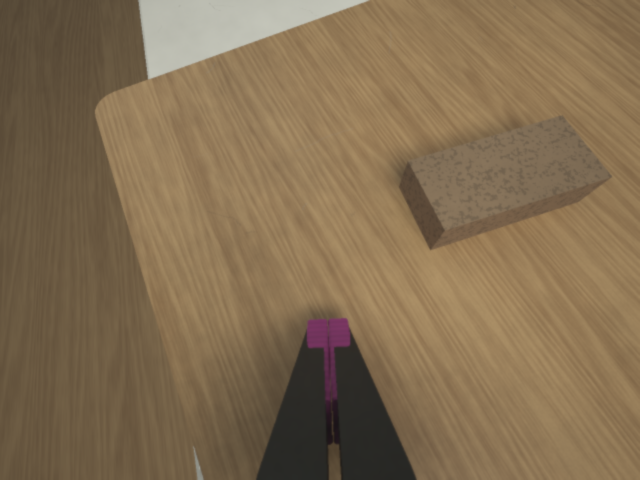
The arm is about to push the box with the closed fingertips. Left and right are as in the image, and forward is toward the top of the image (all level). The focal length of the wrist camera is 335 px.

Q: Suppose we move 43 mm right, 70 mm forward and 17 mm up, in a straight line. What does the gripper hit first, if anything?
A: The box

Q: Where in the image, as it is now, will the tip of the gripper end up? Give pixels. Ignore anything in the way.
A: (425, 165)

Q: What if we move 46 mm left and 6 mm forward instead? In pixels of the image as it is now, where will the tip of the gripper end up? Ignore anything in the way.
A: (215, 322)
